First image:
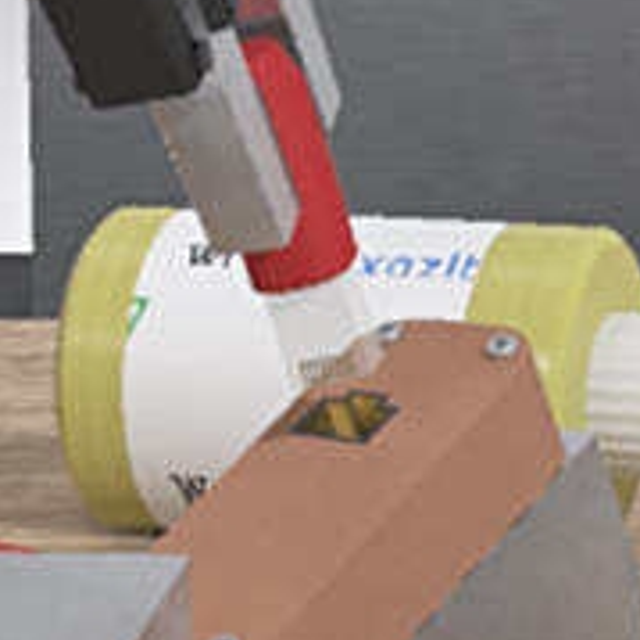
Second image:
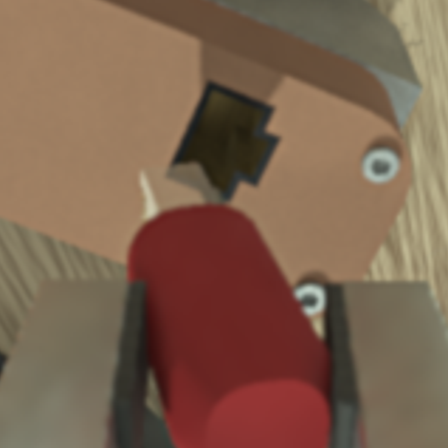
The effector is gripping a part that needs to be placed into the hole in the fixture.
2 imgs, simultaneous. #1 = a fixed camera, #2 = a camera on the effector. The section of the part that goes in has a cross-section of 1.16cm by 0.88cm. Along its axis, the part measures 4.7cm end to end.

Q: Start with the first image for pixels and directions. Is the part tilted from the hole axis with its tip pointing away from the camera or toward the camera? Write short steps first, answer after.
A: Tip at (338,374)
10 mm back along its center line: (317,307)
If it were straight, that would be at (316,314)
The difference has a component of 8.0 px away from the camera
At about 3.67 px/mm, that's 8.0 / 3.67 = 2.2 mm
Its back end leans asin(2.2 / 10) = 13° that way, so its tip points toward the camera
So: Toward

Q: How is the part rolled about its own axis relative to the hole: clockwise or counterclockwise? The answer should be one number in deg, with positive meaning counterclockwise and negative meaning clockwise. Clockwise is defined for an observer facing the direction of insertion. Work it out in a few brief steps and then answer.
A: Across its tip, its midline runs from (299,382) to (378,366)
Matched to the hole, that would run from (307,374) to (370,374)
So it's rolled about 24° counterclockwise
So: +24

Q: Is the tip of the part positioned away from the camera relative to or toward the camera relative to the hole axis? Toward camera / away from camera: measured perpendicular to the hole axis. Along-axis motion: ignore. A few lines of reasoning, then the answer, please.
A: The first image: tip at (338,374), hole at (344,420)
The second image: tip at (170,211), hole at (219,142)
Let g be the gap along the axis, d the offset away from the first image's camera, and s the offset to the right in the first image
s ≈ 1.5 mm
In the first image it looks 6.1 mm out along the axis: 0.86 g + 0.51 d = 6.1
In the second image it looks -5.4 mm across the axis (right is positive): 0.91 d + 0.41 s = -5.4
Solving: g = 11.0 mm, d = -6.6 mm
So: Toward
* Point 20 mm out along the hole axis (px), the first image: (300,301)
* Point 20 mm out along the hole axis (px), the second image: (217,216)
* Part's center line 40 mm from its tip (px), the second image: (249,393)
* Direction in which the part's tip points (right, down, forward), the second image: [-0.19, -0.43, 0.88]
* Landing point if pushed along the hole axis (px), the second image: (174,172)
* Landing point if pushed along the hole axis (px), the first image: (362,439)

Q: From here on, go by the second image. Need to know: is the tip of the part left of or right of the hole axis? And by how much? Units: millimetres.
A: Left, 5.2 mm
